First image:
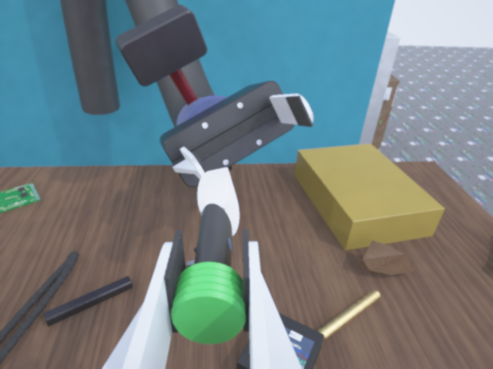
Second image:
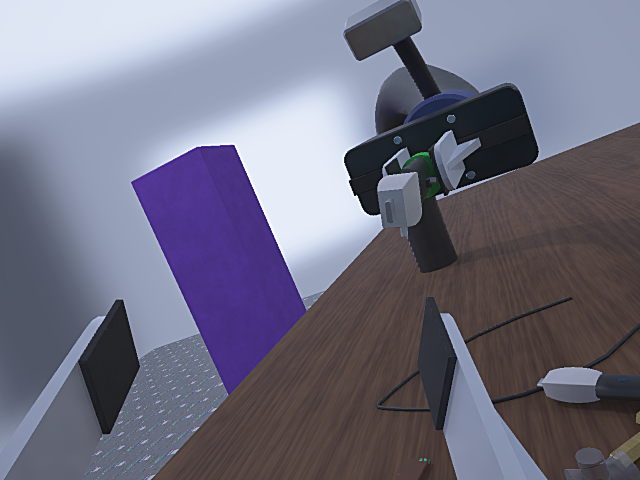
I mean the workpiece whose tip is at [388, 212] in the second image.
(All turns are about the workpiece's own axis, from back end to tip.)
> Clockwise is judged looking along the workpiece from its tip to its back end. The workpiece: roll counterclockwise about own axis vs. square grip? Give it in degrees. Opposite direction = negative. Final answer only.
-13
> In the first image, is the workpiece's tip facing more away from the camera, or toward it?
away
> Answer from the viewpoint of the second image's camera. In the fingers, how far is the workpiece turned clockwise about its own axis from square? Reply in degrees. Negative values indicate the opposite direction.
13
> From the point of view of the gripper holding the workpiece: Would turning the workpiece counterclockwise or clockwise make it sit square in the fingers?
clockwise
